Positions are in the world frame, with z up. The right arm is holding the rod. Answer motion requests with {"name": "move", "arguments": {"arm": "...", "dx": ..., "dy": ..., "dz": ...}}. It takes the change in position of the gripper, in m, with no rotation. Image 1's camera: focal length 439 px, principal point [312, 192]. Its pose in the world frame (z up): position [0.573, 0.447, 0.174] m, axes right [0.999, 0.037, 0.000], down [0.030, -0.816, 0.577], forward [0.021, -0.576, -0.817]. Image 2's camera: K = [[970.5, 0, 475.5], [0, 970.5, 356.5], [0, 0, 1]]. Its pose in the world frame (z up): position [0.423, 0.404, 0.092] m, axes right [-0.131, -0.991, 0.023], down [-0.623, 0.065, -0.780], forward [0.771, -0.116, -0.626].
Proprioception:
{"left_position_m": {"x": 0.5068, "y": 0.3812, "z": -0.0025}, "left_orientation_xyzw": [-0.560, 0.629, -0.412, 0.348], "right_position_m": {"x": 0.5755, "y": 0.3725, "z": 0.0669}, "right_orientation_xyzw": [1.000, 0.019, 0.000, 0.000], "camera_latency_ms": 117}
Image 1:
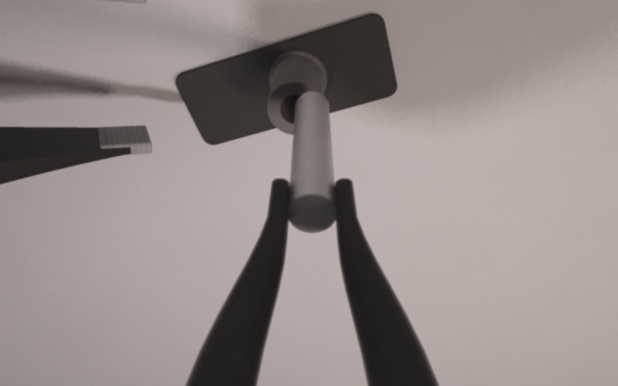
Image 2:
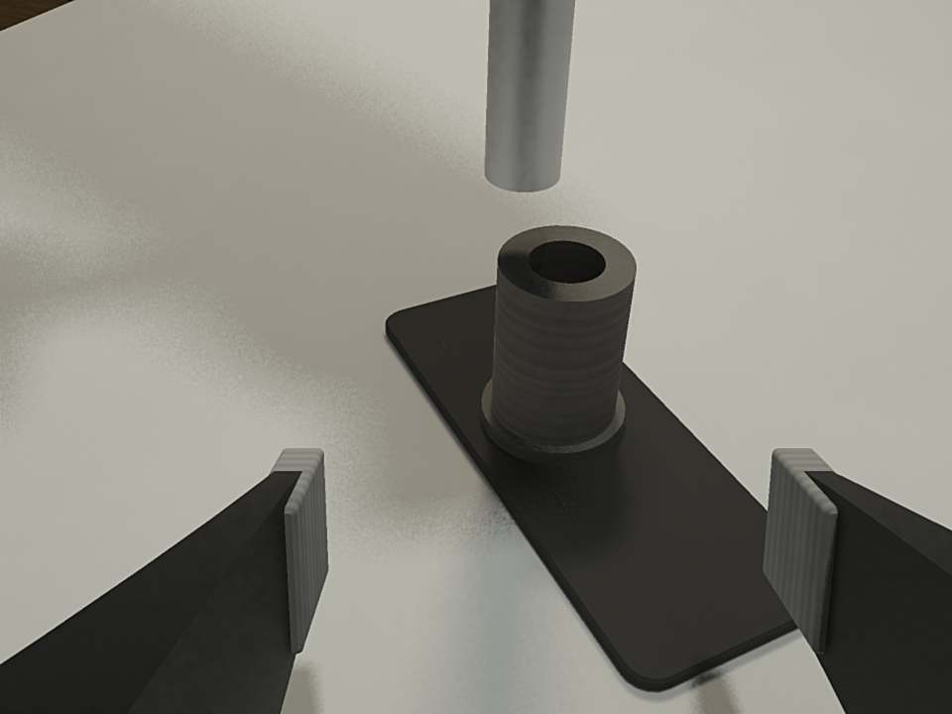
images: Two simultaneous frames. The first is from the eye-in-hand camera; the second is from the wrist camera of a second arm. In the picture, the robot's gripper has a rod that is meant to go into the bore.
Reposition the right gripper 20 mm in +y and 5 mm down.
{"name": "move", "arguments": {"arm": "right", "dx": 0.0000, "dy": 0.0200, "dz": -0.0050}}
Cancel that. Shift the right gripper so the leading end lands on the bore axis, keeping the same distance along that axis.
{"name": "move", "arguments": {"arm": "right", "dx": -0.0068, "dy": -0.0079, "dz": 0.0000}}
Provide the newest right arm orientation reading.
[1.000, 0.019, 0.000, 0.000]
